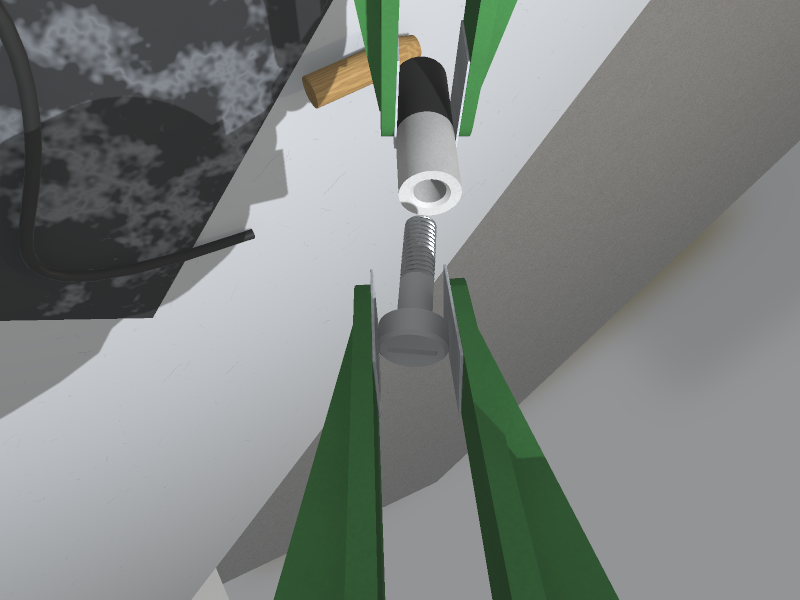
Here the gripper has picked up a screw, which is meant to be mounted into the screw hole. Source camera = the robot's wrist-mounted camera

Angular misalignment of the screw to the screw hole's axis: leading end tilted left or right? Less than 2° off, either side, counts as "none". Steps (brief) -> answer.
Leading end at [420, 225]
30 mm back along its center line: [415, 306]
If it were straight, that would be at [427, 308]
The difference has a component of 11.6 px left
At about 3.63 px/mm, that's 11.6 / 3.63 = 3.2 mm
Its tail end leans asin(3.2 / 30) = 6° that way, so its leading end points right
Final answer: right
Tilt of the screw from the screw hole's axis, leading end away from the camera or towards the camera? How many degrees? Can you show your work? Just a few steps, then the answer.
If it were straight, the screw would be seen about 50° from end-on
It's seen about 48° from end-on
Its tail end leans 50 - 48 = 2° towards the camera, so its leading end points away from the camera
Final answer: 2° away
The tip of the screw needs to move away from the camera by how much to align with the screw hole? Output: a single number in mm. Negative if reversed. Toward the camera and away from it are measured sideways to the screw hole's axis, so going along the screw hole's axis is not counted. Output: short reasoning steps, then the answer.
Leading end at [420, 225], screw hole at [430, 194]
Gap along the axis ≈ 10.1 mm
Pushed straight in, it lands at [418, 200]
Its miss has a component of 5.6 px away from the camera
Scale that way ≈ 2.22 px/mm
Offset = 5.6 / 2.22 = 2.5 mm
Final answer: -2.5
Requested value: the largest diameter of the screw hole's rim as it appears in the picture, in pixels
33
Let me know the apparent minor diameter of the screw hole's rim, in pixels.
23
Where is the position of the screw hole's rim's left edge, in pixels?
[413, 195]
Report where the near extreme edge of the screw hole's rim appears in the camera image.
[429, 182]
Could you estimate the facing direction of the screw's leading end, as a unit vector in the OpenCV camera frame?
[0.07, -0.82, 0.57]
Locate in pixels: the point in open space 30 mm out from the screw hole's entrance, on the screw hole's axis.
[437, 272]
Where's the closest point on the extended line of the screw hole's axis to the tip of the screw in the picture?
[432, 219]
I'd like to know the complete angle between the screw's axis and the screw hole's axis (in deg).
7
